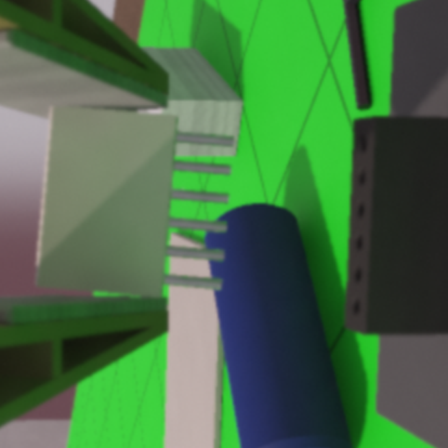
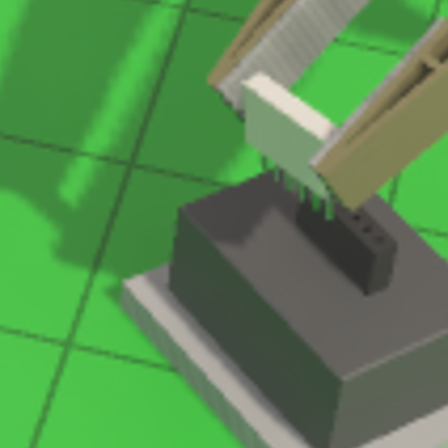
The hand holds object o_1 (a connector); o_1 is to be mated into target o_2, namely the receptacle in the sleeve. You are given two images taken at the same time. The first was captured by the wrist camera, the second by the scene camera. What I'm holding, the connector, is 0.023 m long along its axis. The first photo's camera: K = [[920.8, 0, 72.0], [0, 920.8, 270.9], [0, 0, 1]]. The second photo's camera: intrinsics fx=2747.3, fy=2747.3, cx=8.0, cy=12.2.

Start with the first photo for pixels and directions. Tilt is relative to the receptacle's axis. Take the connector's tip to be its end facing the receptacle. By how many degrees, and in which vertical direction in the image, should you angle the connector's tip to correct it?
4.5° up
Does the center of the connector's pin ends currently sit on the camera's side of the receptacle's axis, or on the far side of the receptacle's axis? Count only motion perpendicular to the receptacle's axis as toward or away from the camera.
Far side
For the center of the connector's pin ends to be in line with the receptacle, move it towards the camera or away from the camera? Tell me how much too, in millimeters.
14.1 mm towards
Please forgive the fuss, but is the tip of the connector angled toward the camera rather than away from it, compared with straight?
Yes
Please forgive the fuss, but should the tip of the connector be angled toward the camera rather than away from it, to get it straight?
No
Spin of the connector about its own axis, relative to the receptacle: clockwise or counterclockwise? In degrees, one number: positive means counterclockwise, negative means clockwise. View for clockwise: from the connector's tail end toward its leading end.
+6.1
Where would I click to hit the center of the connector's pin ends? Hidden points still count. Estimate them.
(227,212)
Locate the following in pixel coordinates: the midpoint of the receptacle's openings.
(359,225)
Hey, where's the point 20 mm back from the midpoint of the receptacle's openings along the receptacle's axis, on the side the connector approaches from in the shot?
(177,224)
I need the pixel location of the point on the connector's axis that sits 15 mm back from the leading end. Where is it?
(104,202)
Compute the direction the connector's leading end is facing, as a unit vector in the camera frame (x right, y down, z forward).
[1.00, 0.09, -0.04]
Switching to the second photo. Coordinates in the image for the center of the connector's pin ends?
(296,193)
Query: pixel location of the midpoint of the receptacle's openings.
(350,211)
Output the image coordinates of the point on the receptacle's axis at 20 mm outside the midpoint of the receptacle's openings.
(364,134)
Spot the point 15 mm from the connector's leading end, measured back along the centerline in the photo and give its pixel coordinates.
(293,135)
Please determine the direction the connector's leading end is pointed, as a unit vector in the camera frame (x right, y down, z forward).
[0.10, 0.75, 0.65]
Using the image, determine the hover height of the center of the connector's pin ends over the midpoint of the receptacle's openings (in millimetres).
10.8
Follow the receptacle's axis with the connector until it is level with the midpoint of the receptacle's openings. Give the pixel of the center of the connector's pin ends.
(289,234)
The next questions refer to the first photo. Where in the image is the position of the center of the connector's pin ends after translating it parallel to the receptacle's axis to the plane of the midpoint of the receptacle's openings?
(312,213)
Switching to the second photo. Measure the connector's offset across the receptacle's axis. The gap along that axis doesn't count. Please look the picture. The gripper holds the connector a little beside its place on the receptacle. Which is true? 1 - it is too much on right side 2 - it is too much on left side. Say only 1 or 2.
2
